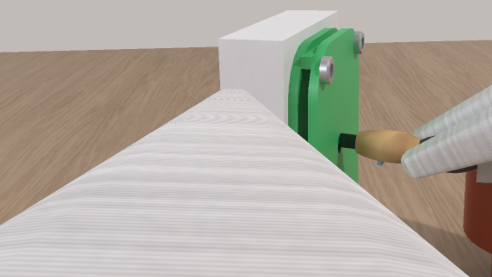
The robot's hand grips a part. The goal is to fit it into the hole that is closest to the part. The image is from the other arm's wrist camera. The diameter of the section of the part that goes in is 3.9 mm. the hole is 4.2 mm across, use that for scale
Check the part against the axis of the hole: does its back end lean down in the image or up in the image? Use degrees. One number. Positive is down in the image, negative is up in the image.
+2
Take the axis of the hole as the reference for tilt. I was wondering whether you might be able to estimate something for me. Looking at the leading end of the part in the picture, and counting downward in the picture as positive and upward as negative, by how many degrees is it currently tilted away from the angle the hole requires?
-2°
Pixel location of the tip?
(340, 140)
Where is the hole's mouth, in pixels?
(339, 146)
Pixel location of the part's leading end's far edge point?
(342, 140)
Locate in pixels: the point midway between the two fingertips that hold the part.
(409, 155)
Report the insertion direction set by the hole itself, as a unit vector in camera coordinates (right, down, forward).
[-0.93, -0.05, 0.37]
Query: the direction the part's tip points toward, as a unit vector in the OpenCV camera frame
[-0.91, -0.08, 0.41]
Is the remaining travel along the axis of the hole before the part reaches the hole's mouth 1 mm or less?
Yes
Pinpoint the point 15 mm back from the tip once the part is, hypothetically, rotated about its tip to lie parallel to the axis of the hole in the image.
(396, 145)
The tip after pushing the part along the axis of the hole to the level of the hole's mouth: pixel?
(339, 139)
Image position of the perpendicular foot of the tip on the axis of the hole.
(340, 146)
